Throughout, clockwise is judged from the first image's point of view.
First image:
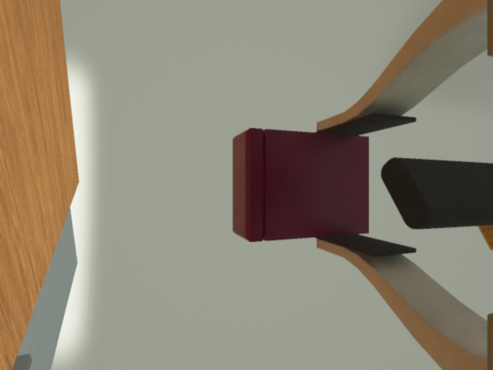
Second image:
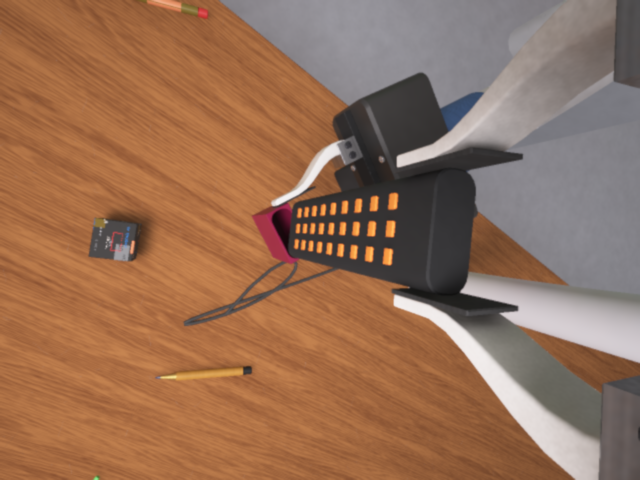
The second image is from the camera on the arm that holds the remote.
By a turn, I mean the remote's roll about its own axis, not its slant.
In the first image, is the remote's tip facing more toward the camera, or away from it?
toward
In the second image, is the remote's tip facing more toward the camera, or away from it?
away
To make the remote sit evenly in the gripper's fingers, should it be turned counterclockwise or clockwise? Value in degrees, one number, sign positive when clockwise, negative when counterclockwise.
+5
